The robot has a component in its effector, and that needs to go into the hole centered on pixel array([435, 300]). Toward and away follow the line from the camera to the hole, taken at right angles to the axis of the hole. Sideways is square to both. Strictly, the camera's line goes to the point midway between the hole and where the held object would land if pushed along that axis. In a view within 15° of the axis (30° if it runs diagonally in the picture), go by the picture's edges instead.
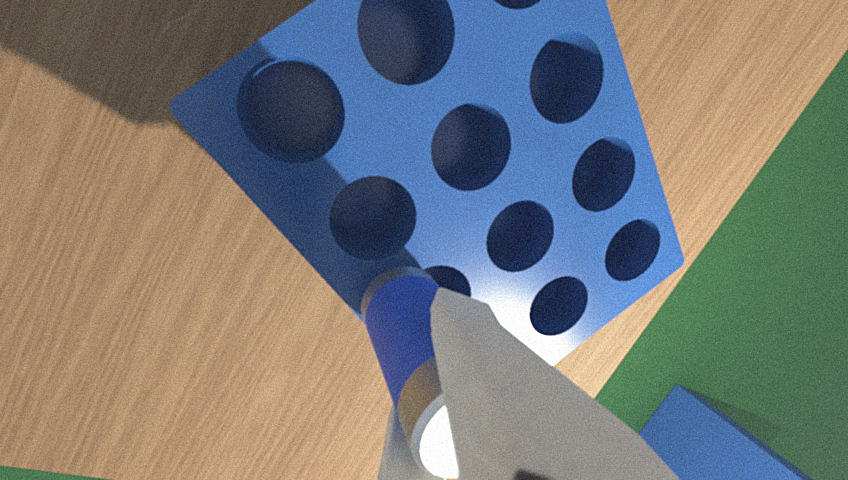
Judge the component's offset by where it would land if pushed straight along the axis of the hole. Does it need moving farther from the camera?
Yes.

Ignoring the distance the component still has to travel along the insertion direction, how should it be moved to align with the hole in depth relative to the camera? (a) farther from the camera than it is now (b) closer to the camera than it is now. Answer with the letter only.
a

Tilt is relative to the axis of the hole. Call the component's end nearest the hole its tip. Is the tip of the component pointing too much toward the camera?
Yes

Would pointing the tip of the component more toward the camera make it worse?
Yes

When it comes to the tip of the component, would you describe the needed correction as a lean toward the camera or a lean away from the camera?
Away

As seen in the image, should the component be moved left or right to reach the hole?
Right

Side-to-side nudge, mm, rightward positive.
13.8 mm

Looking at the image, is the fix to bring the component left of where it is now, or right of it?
The fix is to bring it right.
